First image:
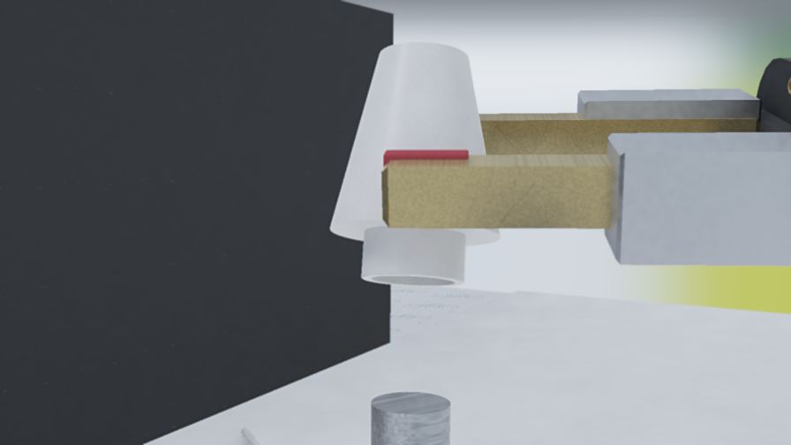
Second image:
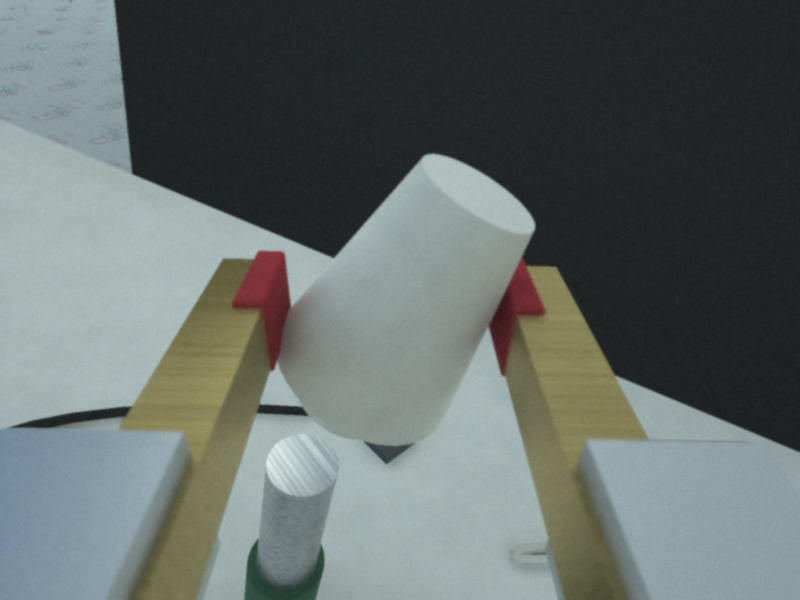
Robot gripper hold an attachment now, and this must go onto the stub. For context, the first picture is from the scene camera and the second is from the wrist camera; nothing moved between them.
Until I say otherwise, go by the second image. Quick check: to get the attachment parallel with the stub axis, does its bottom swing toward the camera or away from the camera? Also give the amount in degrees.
Toward, 1 degree
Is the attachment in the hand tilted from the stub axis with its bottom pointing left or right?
Left
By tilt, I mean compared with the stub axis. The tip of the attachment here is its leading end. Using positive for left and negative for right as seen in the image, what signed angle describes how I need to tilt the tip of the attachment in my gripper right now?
-15°
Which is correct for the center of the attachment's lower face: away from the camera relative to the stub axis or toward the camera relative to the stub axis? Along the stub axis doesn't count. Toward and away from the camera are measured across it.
Away
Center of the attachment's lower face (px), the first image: (412, 280)
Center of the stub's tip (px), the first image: (410, 402)
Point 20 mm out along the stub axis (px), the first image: (411, 331)
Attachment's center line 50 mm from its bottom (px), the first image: (421, 111)
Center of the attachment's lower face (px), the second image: (346, 393)
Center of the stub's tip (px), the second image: (303, 463)
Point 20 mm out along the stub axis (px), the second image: (310, 421)
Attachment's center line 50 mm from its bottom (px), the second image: (438, 254)
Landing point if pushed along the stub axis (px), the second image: (330, 466)
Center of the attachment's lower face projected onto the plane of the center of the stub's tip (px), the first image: (411, 394)
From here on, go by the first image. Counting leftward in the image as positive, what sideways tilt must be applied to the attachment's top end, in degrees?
2°
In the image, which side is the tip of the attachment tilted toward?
Left
